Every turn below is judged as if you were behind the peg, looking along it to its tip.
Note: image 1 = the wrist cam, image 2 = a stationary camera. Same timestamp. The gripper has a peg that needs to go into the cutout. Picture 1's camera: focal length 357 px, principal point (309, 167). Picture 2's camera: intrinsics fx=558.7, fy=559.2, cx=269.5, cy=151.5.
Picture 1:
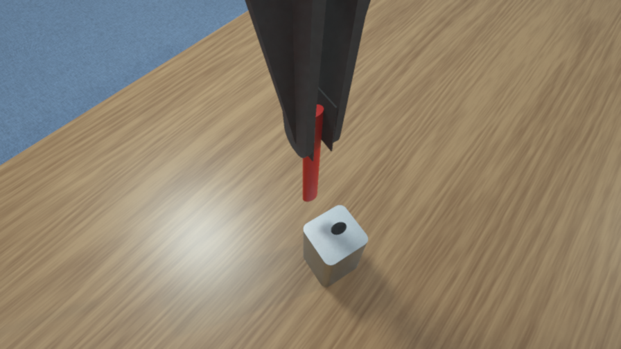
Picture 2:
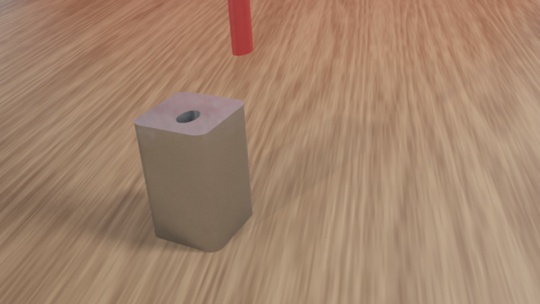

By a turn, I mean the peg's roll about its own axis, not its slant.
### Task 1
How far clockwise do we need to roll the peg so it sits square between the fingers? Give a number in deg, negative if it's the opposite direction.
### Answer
2
